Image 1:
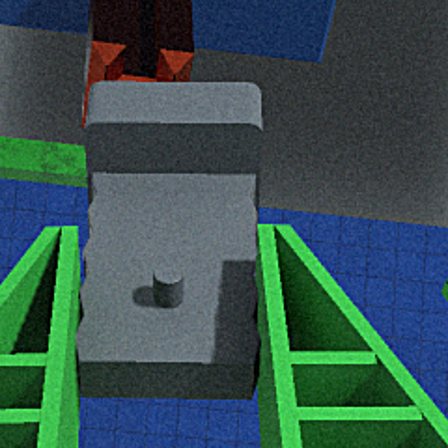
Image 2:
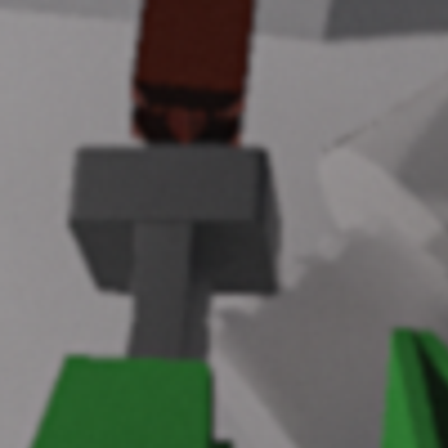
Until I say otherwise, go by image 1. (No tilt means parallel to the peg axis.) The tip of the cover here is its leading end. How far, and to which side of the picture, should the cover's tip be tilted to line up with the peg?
2° to the left
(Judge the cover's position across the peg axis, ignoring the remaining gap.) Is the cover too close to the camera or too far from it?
Too far
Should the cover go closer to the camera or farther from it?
Closer
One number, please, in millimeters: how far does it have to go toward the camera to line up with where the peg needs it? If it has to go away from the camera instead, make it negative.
+1.2 mm
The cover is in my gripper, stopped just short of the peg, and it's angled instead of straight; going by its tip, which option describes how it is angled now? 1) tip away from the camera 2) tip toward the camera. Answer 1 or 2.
2
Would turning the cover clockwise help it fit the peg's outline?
Yes.
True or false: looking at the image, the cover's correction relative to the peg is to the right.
False
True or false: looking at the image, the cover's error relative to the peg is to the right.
True
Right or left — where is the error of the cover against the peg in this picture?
Right
